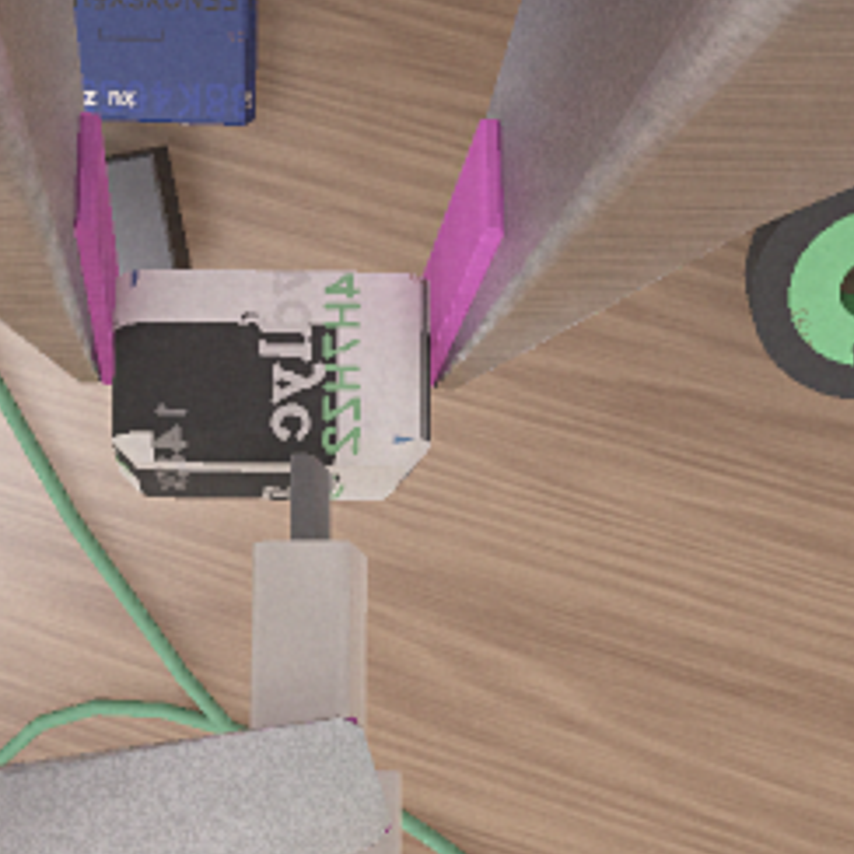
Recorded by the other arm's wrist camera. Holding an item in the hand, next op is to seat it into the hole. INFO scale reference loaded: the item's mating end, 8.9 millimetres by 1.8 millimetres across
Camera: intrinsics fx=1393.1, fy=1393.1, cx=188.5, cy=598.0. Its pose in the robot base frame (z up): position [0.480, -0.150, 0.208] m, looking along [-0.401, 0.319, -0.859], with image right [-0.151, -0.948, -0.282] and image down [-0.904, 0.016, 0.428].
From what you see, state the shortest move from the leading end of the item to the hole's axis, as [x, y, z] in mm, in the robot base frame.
[-4.8, 1.2, -7.8]
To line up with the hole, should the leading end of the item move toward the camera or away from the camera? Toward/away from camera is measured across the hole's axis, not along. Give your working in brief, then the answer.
Tip at [312, 463], hole at [323, 483]
Gap along the axis ≈ 0.1 mm
Pushed straight in, it lands at [312, 461]
Its miss has a component of 21.4 px toward the camera
Scale that way ≈ 2.33 px/mm
Offset = 21.4 / 2.33 = 9.2 mm
=> away
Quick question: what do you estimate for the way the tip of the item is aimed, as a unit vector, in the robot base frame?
[0.85, 0.00, -0.53]
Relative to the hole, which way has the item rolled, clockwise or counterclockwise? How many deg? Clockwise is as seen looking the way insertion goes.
counterclockwise, 16°
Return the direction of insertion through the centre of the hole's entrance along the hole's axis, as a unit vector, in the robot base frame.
[0.85, 0.00, -0.53]
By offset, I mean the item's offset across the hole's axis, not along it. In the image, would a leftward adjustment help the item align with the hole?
No
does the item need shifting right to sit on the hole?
yes
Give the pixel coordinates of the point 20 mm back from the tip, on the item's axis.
[309, 705]
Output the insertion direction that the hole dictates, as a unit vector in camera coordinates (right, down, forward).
[0.02, -0.99, 0.11]
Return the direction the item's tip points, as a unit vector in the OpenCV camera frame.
[0.02, -0.99, 0.11]
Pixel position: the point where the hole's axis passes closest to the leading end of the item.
[323, 484]
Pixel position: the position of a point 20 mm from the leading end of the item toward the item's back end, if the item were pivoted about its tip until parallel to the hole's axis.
[309, 705]
